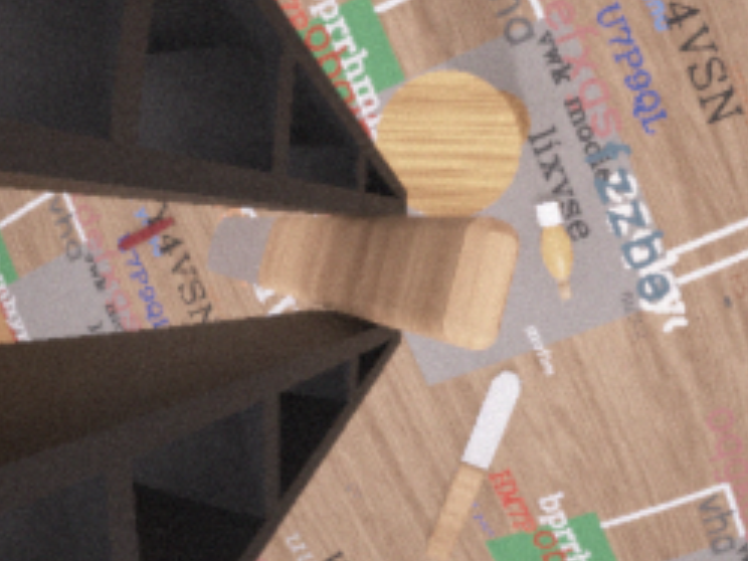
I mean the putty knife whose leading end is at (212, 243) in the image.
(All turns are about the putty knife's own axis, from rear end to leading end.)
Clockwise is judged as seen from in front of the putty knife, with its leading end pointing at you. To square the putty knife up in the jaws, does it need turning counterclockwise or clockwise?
clockwise
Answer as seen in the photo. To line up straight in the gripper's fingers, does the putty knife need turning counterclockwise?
yes
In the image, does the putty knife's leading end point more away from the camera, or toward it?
away
